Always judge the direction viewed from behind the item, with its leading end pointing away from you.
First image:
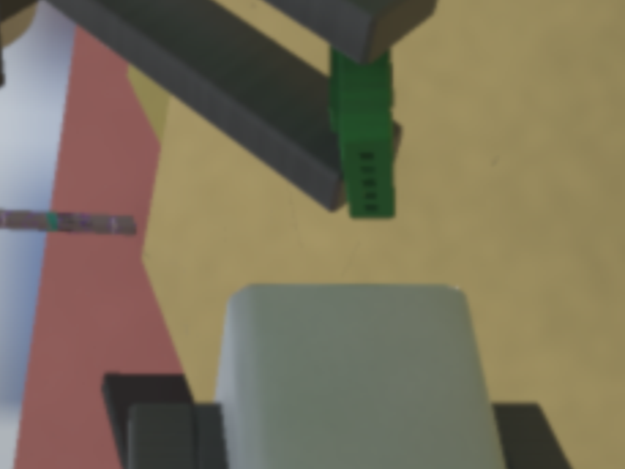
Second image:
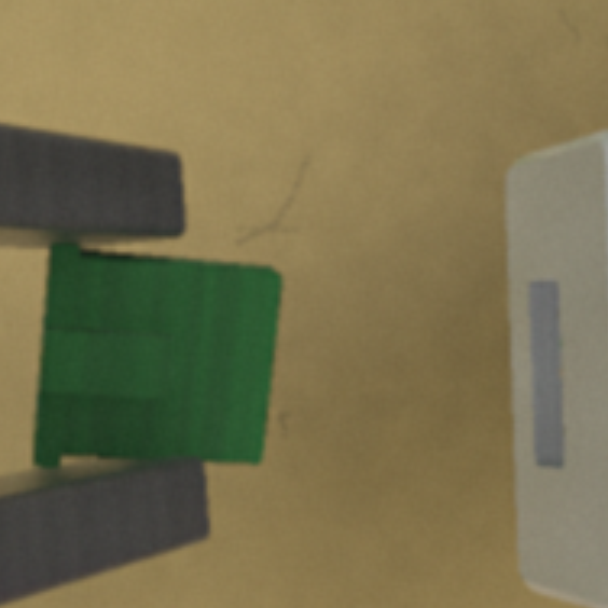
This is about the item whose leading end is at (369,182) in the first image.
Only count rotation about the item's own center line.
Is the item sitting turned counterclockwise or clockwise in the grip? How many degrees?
clockwise, 12°
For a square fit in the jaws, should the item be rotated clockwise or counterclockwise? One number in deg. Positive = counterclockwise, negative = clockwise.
12
